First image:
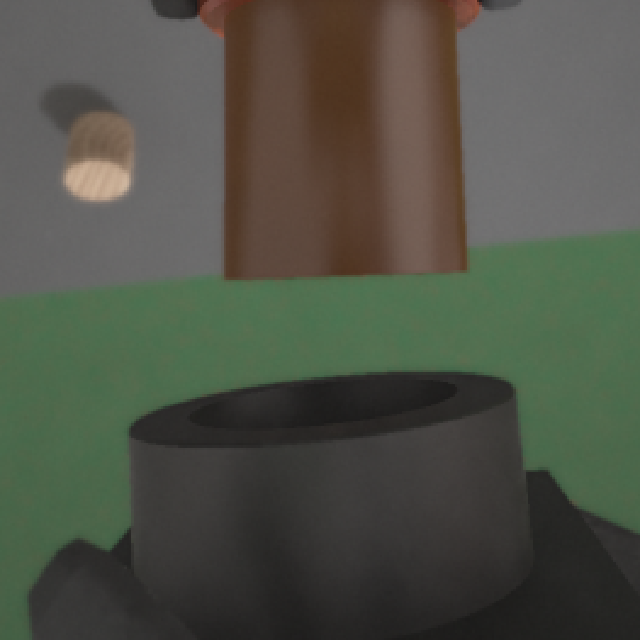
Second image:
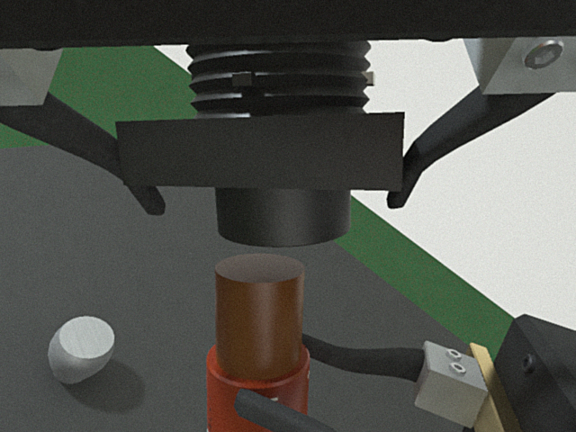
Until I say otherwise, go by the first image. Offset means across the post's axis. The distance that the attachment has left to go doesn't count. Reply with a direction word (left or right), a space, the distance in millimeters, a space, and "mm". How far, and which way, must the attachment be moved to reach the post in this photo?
right 2.3 mm
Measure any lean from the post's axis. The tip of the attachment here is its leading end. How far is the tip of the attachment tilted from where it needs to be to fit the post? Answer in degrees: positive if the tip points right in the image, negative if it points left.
-3°
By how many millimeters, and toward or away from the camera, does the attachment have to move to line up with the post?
5.5 mm away from the camera.
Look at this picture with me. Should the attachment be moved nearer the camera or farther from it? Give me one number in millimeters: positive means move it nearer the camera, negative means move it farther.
-5.5 mm
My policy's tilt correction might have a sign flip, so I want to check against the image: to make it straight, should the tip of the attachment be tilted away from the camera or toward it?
The tip should be tilted away from the camera.
